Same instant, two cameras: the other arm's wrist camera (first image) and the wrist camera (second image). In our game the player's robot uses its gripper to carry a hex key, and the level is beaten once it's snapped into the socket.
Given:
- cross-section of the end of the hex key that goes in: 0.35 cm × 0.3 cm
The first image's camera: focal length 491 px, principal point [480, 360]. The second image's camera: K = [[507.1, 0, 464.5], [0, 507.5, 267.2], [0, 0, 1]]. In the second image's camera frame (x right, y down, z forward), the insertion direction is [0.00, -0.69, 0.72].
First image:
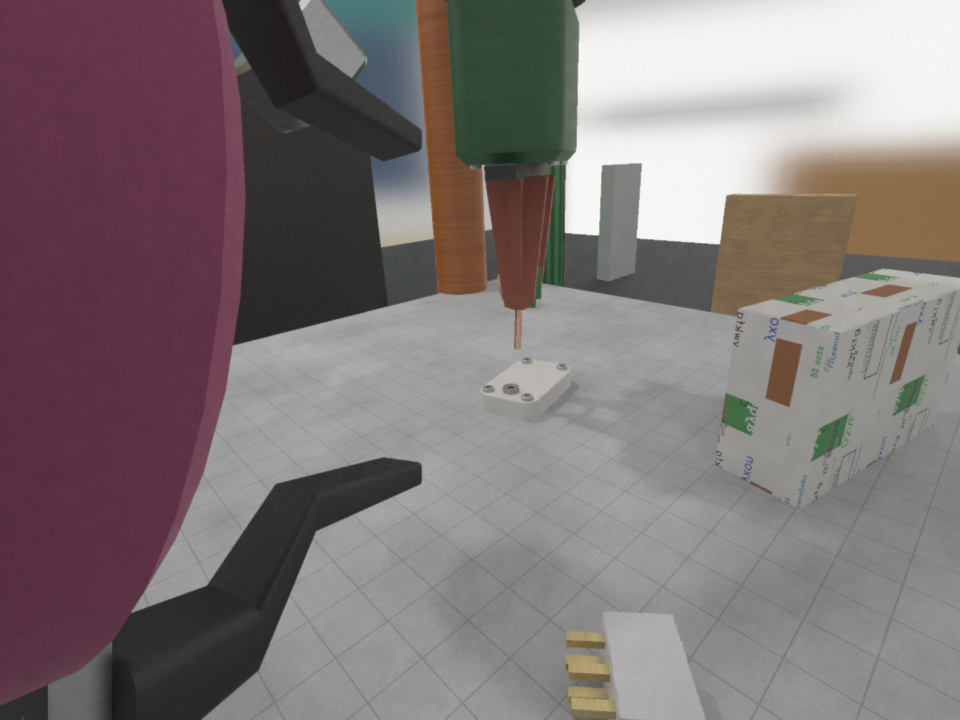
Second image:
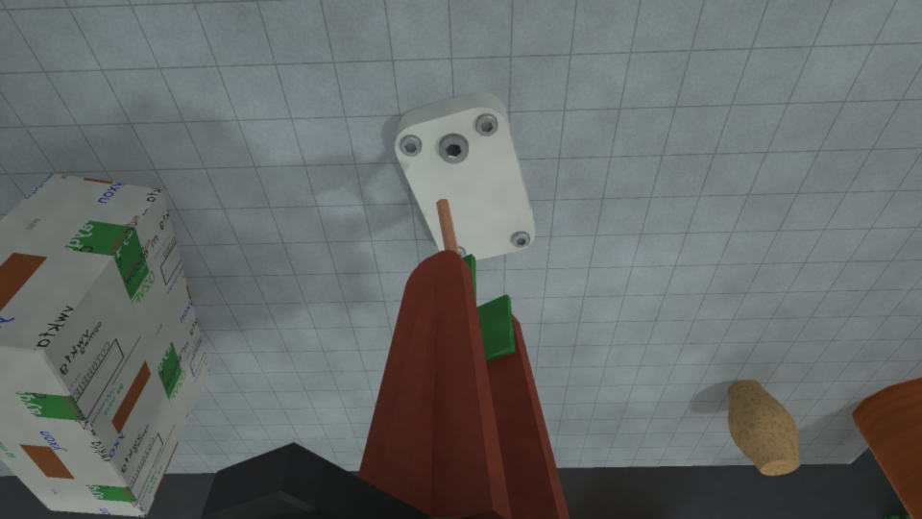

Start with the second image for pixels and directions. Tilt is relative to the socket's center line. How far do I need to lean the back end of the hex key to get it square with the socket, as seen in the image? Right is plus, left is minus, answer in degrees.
-11°
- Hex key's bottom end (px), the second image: [442, 202]
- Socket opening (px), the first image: [510, 386]
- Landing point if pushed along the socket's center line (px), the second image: [444, 159]
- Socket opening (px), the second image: [453, 151]
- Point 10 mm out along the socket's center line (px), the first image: [510, 369]
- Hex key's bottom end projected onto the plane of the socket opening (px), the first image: [518, 386]
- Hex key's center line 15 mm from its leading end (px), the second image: [451, 248]

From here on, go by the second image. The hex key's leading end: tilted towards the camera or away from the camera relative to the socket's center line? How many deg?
Towards, 13 deg

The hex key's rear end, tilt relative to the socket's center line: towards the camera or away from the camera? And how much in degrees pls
Away, 13 deg
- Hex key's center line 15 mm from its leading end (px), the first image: [518, 319]
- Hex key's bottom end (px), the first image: [517, 349]
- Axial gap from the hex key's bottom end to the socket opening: 20.7 mm

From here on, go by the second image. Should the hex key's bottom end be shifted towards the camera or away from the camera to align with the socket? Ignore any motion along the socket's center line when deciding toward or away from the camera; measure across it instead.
Towards
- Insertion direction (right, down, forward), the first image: [0.05, 0.93, 0.37]

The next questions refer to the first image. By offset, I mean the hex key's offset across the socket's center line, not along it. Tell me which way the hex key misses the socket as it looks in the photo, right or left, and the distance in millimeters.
Right, 3.8 millimeters

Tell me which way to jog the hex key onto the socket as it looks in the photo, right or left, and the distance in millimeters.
Left, 3.8 millimeters
